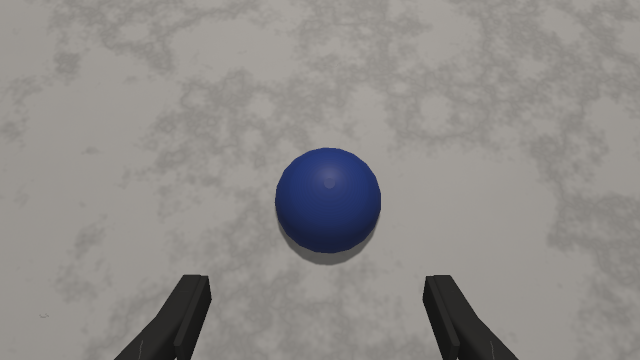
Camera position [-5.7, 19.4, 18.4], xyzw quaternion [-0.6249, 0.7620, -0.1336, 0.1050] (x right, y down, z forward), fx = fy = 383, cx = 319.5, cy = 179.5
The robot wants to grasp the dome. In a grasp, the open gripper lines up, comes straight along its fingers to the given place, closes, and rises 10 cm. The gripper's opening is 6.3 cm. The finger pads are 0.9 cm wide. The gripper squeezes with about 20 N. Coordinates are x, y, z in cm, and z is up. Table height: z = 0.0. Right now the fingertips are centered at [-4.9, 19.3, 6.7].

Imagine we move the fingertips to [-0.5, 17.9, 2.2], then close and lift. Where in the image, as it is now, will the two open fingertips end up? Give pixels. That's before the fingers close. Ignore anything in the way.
[258, 187] and [399, 187]

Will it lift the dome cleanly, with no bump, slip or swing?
No

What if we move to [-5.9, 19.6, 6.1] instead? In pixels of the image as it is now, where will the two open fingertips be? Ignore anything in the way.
[209, 322] and [418, 322]

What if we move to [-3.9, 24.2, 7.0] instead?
[32, 285] and [251, 286]

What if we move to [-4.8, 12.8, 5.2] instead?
[408, 248] and [590, 248]

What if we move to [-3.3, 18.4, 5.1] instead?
[242, 237] and [422, 238]

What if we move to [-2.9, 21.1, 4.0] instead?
[174, 247] and [342, 247]

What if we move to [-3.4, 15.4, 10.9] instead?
[334, 161] and [629, 162]

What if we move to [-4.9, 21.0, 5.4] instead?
[166, 300] and [361, 301]

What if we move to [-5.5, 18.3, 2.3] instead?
[265, 304] and [422, 304]
